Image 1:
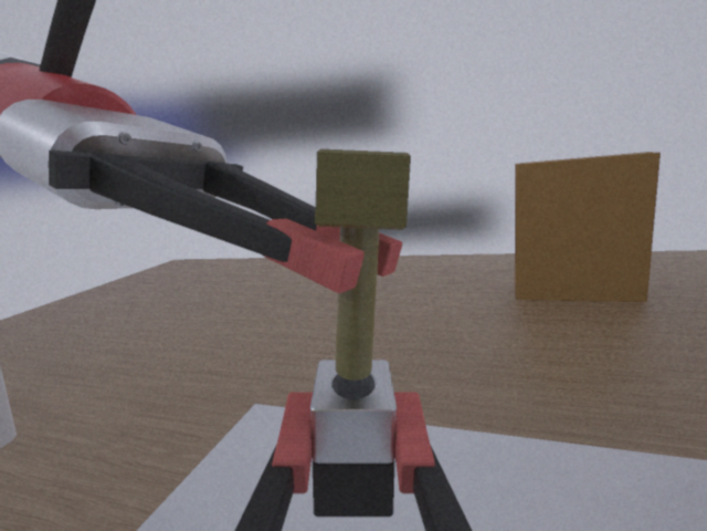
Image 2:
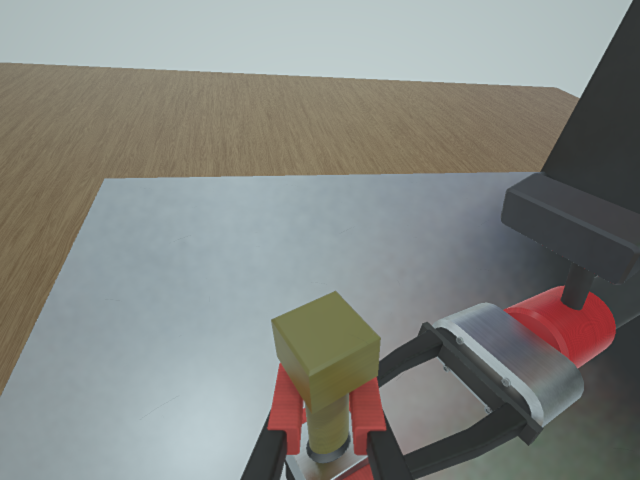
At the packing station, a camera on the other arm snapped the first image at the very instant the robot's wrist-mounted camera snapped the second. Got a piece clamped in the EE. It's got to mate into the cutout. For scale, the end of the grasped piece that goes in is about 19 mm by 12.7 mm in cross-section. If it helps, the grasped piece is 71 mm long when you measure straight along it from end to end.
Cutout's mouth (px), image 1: (353, 381)
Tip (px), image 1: (353, 367)
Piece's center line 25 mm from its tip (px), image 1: (356, 297)
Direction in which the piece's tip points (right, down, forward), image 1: [-0.04, 0.98, 0.17]
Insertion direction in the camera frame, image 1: [0.00, 0.97, 0.23]
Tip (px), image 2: (329, 436)
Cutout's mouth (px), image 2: (328, 442)
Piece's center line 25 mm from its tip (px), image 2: (327, 404)
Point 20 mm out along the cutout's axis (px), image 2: (331, 418)
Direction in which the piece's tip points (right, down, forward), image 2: [0.04, 0.82, 0.57]
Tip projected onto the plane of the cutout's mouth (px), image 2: (328, 442)
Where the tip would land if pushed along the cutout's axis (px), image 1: (353, 381)
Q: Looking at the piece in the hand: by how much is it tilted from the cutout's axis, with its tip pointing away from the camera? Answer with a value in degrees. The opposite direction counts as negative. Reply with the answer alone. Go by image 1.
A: -4
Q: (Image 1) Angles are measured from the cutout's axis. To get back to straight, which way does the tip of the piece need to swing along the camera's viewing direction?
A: Away from the camera
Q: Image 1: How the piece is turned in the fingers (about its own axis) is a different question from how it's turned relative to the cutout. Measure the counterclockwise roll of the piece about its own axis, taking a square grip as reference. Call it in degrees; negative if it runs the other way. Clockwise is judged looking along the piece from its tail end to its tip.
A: 32
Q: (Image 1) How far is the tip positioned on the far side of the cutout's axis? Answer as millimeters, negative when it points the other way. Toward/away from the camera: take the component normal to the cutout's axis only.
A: 0.2
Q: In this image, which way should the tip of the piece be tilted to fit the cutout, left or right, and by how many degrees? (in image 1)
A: Right, 2 degrees
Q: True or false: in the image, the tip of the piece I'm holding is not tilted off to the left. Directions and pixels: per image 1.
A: False
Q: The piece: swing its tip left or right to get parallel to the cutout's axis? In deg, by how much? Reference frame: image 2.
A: Left, 4°
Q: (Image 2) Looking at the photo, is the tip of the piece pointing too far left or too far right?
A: It's pointing too far right.
